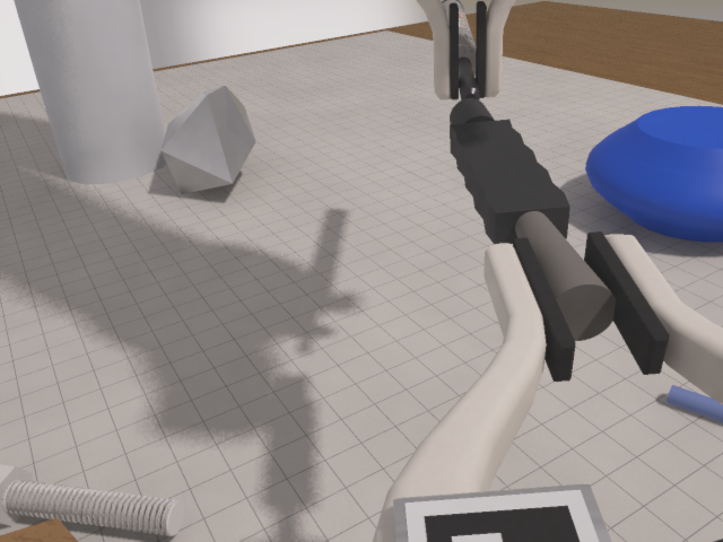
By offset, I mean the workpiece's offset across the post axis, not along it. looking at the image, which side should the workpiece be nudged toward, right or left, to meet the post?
right

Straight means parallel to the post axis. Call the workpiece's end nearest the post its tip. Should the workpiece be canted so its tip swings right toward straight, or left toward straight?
Right

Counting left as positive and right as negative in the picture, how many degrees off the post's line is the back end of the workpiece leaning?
-6°

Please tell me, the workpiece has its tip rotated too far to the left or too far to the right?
Too far to the left.

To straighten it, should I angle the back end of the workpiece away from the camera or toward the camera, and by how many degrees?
Toward the camera, 2 degrees

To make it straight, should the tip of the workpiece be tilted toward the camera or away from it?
The tip should be tilted 2° away from the camera.
